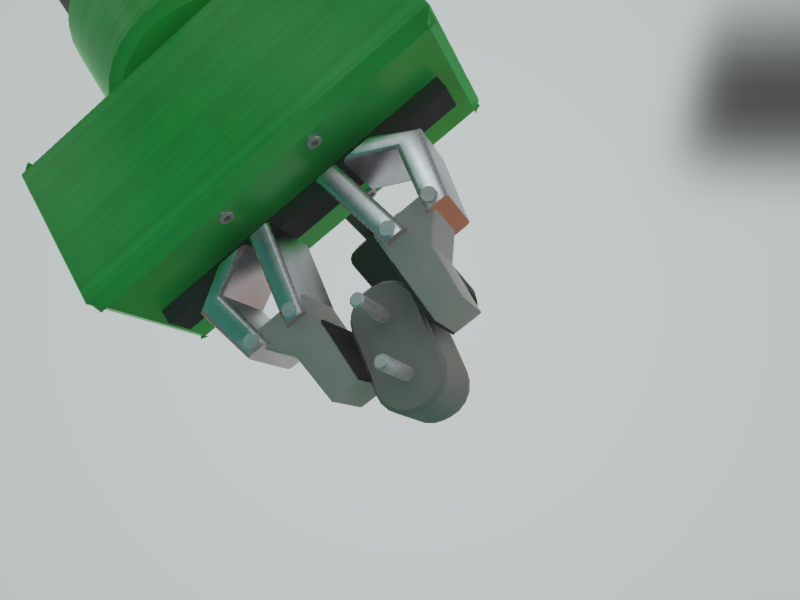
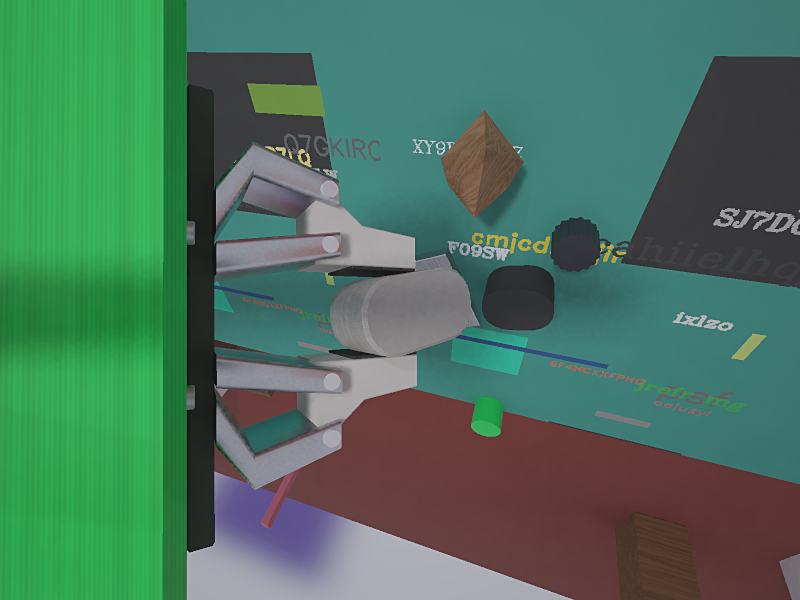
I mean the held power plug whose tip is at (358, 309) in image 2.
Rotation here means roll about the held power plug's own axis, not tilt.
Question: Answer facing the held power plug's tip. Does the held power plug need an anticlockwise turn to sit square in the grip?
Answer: Yes
